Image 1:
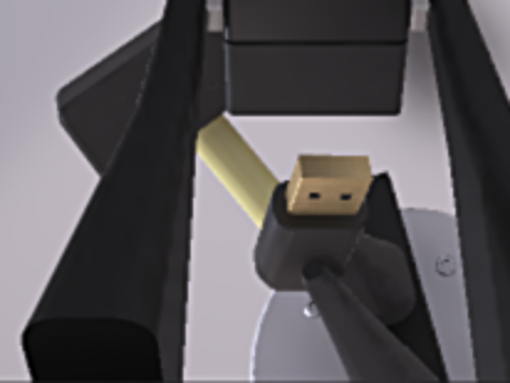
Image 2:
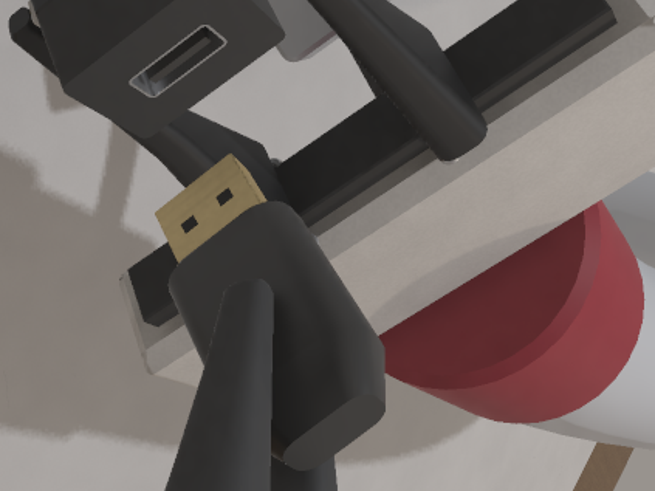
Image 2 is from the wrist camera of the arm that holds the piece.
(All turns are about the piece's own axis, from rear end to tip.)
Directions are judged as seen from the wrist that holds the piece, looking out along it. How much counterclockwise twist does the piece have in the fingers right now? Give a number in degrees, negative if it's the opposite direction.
5
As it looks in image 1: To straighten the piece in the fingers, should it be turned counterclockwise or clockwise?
Counterclockwise
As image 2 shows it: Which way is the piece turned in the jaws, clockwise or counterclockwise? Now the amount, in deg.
Counterclockwise, 5°
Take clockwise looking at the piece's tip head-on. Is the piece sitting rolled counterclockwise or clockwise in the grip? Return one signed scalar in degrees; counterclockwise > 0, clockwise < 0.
-5
